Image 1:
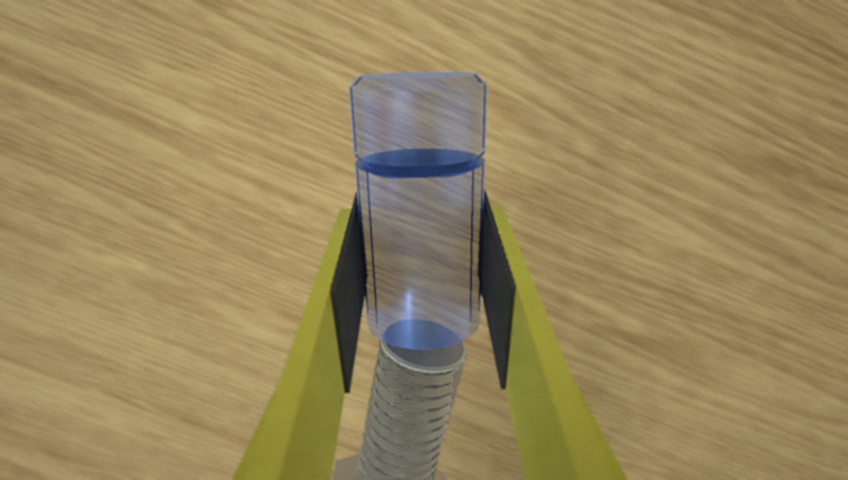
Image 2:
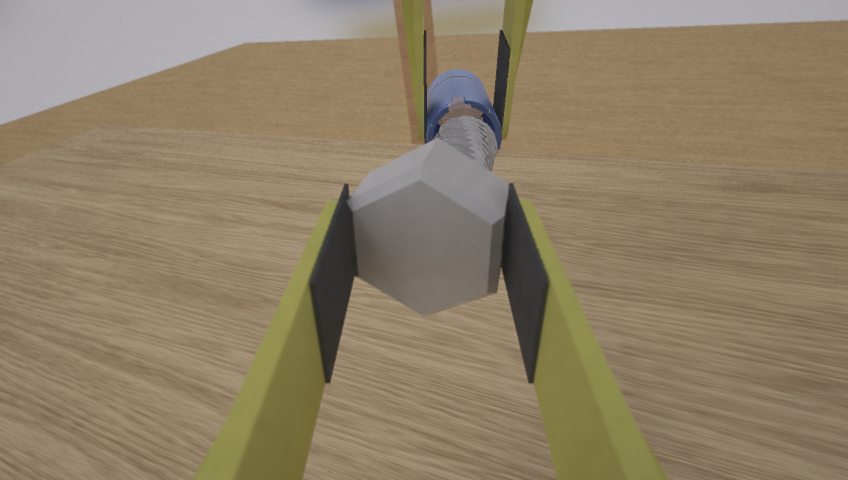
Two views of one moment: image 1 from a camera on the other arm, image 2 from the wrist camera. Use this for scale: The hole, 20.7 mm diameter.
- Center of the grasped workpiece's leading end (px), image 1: (424, 341)
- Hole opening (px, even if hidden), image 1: (423, 317)
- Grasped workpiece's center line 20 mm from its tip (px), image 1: (408, 411)
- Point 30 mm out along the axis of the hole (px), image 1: (426, 424)
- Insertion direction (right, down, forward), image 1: [-0.02, -0.93, -0.37]
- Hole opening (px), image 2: (464, 138)
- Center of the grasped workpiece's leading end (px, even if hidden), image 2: (465, 145)
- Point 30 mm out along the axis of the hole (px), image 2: (471, 175)
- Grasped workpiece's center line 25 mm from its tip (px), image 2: (453, 175)
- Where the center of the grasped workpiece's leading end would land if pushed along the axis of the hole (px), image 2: (464, 139)
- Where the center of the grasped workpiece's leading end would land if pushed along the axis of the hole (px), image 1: (423, 317)

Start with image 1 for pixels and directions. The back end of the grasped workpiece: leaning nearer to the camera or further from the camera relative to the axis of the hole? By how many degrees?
1° nearer

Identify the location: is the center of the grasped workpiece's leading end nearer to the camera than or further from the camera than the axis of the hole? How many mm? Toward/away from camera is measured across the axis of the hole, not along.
0.0 mm

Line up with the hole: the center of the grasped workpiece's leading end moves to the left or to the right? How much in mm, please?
0.0 mm

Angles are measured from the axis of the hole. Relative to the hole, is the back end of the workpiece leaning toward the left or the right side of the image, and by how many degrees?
Toward the left side, 12 degrees

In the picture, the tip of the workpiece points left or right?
right

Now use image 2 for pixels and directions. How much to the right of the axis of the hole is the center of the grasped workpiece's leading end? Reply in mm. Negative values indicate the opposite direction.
0.0
